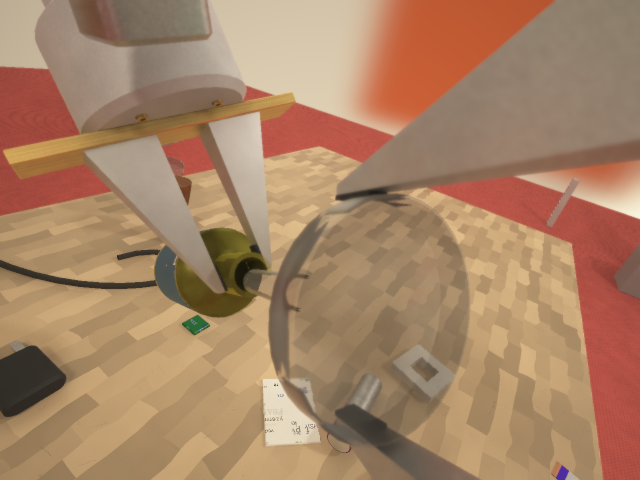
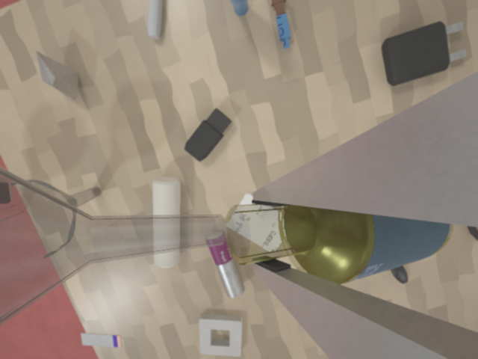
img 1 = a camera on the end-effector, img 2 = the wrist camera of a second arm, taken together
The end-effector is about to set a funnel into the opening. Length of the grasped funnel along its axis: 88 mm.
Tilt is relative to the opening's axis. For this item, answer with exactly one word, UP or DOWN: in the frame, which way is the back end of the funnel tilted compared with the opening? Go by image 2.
UP
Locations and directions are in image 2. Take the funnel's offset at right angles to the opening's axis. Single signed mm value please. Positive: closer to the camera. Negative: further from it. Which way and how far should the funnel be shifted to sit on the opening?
1.3
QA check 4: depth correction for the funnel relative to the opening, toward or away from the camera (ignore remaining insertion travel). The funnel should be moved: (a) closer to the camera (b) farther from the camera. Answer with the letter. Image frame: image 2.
a
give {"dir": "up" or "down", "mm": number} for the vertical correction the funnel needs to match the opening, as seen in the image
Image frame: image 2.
{"dir": "down", "mm": 2.6}
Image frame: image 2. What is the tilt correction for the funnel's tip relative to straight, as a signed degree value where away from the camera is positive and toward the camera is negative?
+2.6°
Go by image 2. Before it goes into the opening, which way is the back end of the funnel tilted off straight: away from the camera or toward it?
The back end is tilted 2.6° away from the camera.
